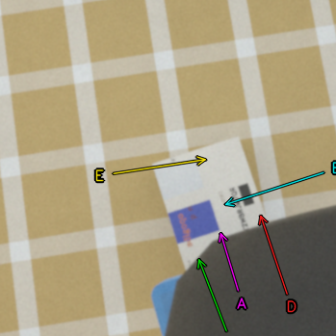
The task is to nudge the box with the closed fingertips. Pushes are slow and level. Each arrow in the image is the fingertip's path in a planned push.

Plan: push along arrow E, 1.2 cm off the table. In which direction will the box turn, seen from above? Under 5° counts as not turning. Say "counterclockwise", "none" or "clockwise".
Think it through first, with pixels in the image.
The push goes from (113, 173) to (205, 159).
In the image, it goes mostly right.
The center of mass is at (214, 209).
The push's line passes above the center of mass.
Pushing right, above the center of mass, turns it clockwise.
Answer: clockwise
